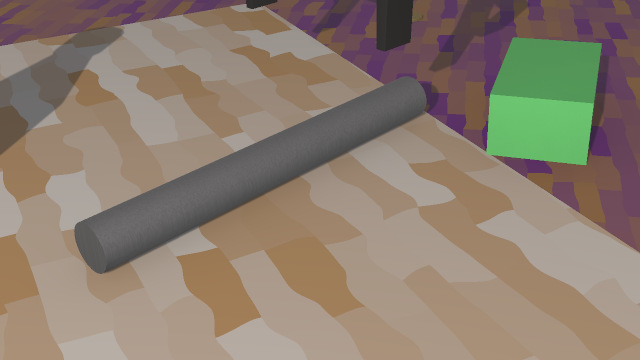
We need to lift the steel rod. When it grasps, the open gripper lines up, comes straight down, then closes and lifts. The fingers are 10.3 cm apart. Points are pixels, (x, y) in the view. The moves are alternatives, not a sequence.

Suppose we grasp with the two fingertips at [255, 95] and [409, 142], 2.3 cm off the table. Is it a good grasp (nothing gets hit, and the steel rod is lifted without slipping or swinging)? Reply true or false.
false

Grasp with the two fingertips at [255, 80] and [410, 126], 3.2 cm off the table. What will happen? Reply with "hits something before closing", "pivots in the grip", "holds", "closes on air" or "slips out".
closes on air

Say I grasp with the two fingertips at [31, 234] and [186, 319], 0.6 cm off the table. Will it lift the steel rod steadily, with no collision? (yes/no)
no

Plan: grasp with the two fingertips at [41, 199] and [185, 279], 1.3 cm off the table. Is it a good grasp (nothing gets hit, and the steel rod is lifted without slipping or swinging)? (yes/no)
no

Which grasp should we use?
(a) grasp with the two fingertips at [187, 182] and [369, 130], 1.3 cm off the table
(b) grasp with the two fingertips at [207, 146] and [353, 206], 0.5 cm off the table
(b)
